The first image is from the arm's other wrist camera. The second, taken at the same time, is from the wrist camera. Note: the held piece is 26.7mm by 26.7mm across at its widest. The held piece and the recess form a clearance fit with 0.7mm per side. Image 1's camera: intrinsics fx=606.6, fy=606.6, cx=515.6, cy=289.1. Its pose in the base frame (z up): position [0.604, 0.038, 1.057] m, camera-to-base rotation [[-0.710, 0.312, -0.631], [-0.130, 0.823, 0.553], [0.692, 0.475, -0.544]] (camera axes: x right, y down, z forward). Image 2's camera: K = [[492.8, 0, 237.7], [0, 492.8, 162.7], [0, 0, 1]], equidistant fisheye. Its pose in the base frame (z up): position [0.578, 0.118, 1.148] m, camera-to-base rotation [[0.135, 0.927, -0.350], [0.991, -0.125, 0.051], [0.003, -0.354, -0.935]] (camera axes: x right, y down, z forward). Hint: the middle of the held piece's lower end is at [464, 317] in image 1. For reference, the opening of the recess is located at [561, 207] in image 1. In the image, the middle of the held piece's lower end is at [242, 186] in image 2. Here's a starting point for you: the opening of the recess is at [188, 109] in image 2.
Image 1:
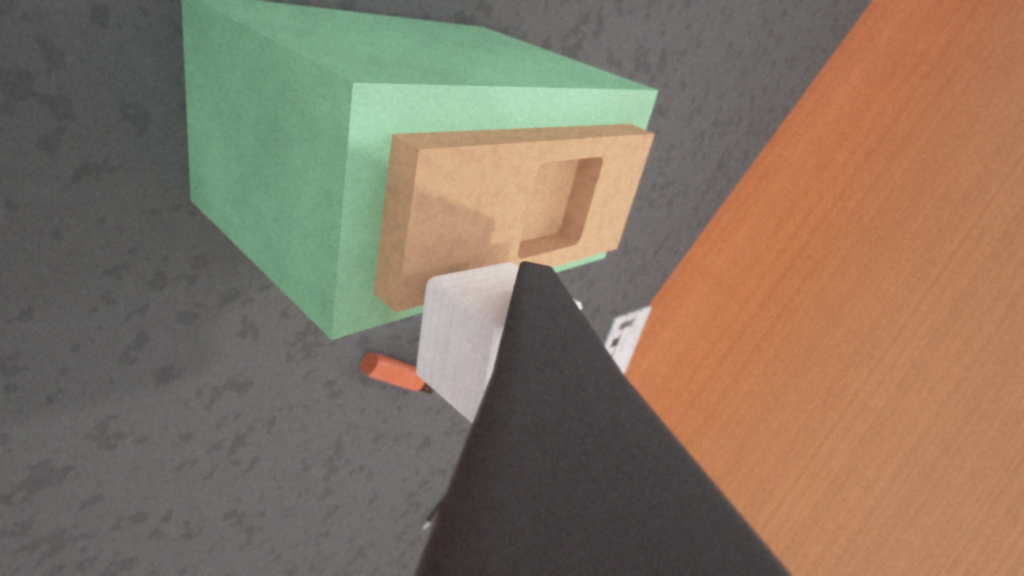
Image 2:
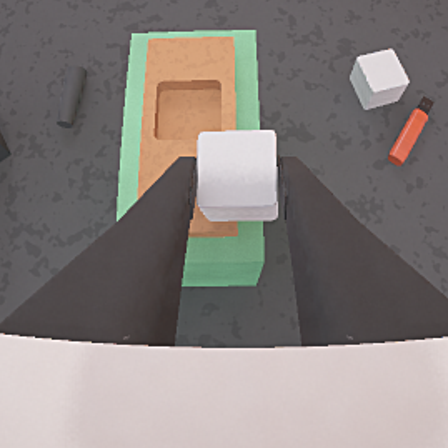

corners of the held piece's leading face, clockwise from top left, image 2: [208, 155], [275, 153], [276, 219], [207, 220]
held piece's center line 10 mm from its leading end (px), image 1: [490, 336]

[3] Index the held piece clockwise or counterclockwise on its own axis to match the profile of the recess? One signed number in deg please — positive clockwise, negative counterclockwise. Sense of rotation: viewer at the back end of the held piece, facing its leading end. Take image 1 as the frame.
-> -1
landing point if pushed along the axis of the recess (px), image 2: [241, 191]

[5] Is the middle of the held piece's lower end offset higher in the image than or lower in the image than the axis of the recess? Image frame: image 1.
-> lower

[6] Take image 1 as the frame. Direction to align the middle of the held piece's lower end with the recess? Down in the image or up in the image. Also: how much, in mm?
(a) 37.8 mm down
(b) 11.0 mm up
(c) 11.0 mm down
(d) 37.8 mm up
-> d

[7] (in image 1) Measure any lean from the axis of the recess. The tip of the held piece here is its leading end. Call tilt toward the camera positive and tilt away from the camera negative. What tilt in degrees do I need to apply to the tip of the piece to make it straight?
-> +5°

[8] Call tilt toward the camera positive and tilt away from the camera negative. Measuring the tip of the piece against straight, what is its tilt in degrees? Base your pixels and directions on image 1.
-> -5°

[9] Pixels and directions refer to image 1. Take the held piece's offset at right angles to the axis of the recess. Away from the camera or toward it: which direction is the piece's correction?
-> Away from the camera.
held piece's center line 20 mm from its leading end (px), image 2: [237, 171]
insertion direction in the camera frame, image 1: [-0.69, -0.48, 0.54]
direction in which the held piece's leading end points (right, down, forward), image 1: [-0.67, -0.41, 0.62]
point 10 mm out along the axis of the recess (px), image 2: [186, 97]
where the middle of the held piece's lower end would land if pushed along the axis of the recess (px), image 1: [447, 303]
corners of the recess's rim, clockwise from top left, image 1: [539, 162], [605, 156], [579, 244], [515, 260]

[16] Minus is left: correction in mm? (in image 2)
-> -17.9 mm

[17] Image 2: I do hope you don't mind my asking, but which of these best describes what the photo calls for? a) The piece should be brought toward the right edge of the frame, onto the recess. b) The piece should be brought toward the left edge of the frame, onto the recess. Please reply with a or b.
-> b
